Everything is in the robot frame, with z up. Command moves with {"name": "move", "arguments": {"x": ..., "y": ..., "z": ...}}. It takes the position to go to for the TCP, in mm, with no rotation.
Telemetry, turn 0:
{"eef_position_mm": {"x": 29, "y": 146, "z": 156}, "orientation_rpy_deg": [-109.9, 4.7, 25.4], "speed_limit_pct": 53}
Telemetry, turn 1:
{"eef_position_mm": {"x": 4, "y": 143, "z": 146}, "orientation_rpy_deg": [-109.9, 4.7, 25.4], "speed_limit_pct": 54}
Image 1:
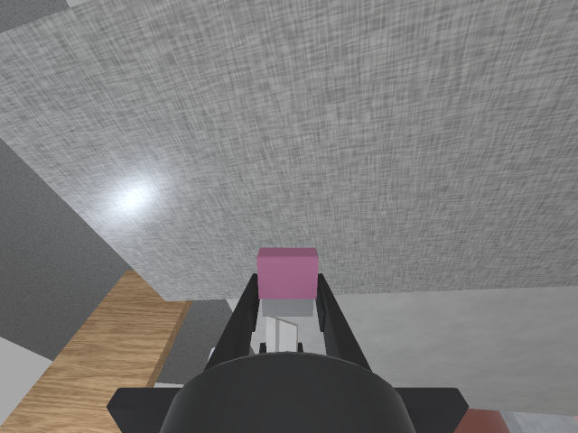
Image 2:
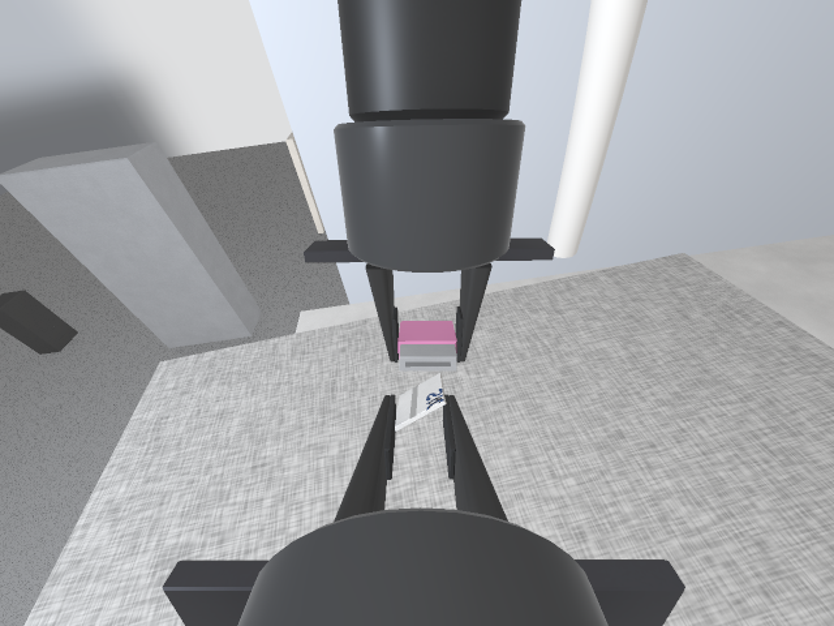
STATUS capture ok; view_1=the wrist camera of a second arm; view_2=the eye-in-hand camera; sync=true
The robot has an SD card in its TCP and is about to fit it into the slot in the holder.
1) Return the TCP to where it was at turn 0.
{"name": "move", "arguments": {"x": 29, "y": 146, "z": 156}}
